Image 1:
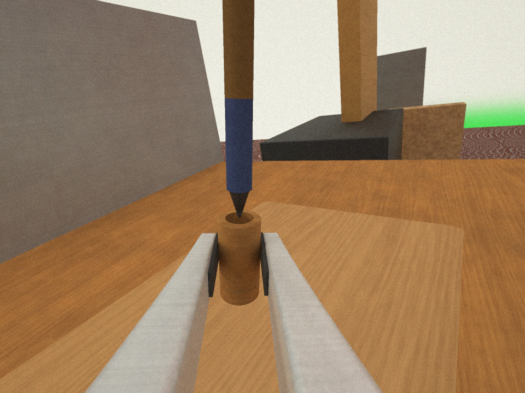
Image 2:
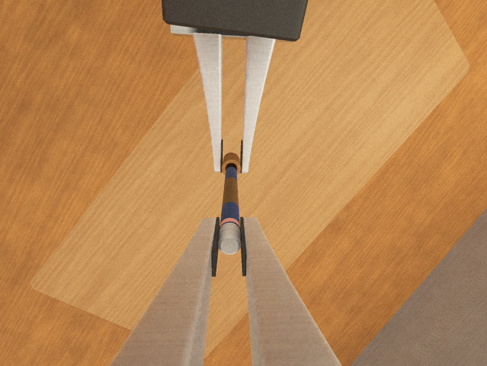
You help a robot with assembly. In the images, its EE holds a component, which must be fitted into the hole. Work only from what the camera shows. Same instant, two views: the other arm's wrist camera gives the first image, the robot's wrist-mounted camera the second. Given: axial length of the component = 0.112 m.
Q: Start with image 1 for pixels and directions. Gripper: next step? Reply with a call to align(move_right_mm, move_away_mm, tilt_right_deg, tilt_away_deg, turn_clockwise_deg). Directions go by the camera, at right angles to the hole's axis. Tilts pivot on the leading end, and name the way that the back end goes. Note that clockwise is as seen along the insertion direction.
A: align(0.0, 0.0, 0, 0, 0)
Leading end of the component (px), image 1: (239, 217)
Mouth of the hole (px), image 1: (239, 217)
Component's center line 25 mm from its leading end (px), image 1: (239, 143)
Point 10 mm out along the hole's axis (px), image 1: (239, 189)
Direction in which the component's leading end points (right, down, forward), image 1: [-0.03, 0.94, 0.35]
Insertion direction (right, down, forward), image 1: [-0.03, 0.94, 0.35]
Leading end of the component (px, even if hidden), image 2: (231, 168)
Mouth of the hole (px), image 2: (231, 168)
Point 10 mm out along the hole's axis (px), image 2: (231, 172)
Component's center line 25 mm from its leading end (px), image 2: (231, 177)
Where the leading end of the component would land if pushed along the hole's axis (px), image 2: (231, 168)
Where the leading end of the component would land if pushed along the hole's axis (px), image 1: (239, 217)
